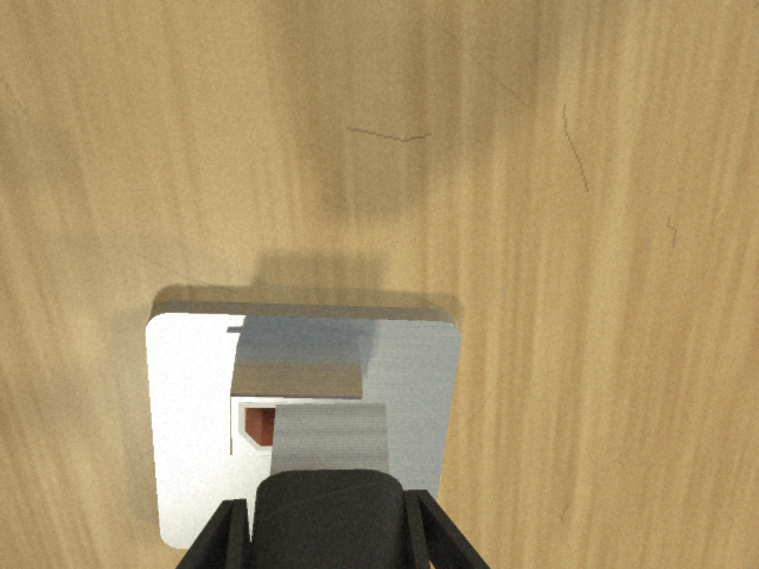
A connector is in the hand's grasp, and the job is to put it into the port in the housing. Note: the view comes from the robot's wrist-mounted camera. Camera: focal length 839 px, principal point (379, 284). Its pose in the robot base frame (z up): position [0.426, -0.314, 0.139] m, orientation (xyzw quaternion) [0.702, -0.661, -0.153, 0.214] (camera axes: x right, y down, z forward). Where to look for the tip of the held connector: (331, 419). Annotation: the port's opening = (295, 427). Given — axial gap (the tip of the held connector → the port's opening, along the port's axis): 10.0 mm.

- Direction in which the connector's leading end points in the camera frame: [-0.03, -0.62, 0.78]
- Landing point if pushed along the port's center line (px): (330, 382)
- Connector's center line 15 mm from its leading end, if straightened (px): (333, 485)
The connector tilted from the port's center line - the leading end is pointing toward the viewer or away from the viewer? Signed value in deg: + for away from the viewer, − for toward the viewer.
-8
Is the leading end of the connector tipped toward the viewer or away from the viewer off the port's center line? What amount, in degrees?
Toward, 8°
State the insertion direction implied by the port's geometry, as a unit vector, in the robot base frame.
[0.00, 0.00, -1.00]
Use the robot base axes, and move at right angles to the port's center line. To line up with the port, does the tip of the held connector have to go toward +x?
No
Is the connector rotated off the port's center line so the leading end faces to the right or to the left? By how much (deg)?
Right, 2°
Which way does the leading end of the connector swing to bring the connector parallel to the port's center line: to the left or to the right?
Left
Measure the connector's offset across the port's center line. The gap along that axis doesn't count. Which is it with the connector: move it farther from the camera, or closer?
Move it farther from the camera, 9.9 mm.
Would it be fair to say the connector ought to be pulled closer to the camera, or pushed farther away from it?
pushed
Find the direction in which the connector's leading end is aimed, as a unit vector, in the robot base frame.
[0.14, -0.02, -0.99]
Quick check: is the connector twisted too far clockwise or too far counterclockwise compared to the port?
counterclockwise
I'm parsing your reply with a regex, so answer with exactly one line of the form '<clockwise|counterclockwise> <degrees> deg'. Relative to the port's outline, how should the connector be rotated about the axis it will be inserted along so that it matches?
clockwise 4 deg
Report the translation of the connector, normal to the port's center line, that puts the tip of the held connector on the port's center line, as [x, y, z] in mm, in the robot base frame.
[-10.1, 5.7, 0.0]
